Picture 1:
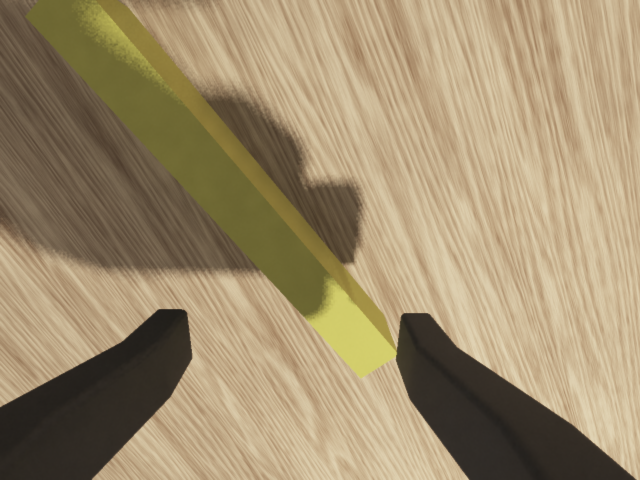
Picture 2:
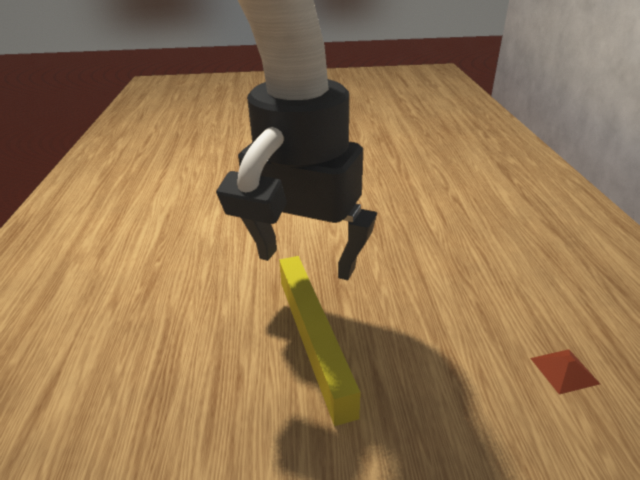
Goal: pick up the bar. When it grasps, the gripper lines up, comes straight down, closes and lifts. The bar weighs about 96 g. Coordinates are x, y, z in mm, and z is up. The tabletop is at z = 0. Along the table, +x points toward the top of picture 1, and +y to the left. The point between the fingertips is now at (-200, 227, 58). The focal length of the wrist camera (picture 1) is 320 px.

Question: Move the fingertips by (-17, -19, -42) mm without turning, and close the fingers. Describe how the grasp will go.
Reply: It's held firmly, and lifts cleanly.

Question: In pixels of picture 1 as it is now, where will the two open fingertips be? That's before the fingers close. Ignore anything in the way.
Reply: (271, 312) and (415, 314)

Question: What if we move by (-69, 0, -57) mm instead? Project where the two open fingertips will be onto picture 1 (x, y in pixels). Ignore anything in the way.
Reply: (244, 381) and (363, 382)

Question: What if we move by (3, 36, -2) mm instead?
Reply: (77, 324) and (285, 327)
